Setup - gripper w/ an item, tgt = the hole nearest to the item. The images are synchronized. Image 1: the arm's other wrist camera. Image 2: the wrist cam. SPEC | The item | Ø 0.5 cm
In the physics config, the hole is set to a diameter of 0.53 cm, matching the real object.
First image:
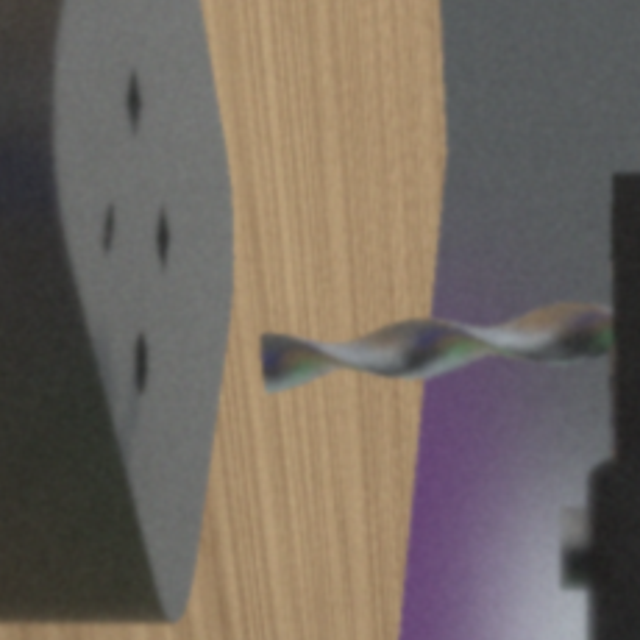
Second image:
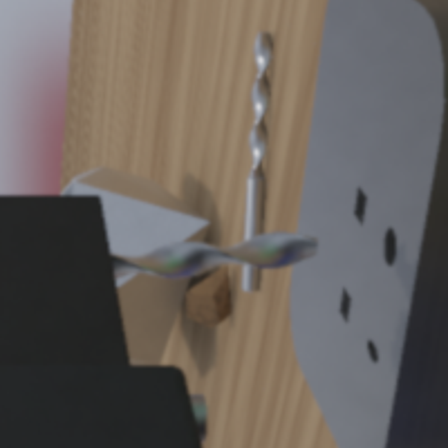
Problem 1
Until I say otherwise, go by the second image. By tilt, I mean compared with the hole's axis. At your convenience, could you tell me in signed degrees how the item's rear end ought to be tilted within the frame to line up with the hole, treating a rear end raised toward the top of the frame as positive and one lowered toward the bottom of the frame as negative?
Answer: +6°
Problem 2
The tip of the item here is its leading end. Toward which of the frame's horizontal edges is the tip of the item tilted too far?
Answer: Toward the top edge
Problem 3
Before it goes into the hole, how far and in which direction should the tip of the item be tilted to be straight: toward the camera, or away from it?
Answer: 4° away from the camera
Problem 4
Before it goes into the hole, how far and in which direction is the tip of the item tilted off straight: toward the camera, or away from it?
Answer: 4° toward the camera
